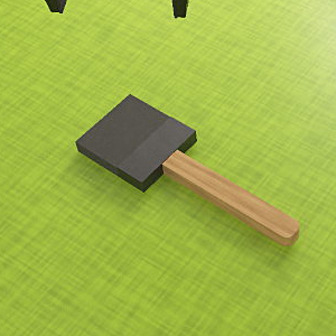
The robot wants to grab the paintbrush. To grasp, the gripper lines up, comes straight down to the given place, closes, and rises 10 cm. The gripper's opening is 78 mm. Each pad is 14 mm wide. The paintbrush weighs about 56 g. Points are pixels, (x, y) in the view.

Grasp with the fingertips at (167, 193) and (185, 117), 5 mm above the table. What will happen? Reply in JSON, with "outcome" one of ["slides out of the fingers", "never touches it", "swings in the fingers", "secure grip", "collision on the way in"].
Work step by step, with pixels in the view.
Way in: clear.
The fingers overlap it by 8 mm from their tips.
Width at the pads: 54 mm
Once gripped, the pads press on it about 20° from head-on.
Weight: about 56 g
Center of mass: (168, 160), 10 mm horizontally from the middle of where it's gripped
The pads can hold that.
Answer: {"outcome": "secure grip"}
